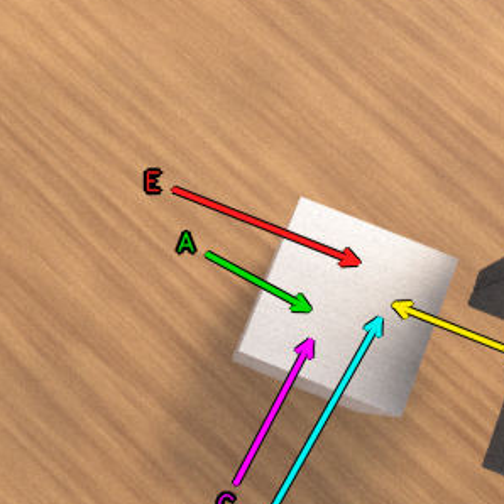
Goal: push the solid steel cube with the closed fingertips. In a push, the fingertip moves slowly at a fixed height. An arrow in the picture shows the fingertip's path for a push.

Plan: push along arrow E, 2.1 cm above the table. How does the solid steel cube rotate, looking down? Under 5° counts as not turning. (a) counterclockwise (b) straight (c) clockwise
c

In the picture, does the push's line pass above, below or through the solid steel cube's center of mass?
Above it

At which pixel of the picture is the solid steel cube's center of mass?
(331, 315)

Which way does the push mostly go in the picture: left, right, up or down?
right

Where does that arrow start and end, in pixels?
From (174, 189) to (356, 262)
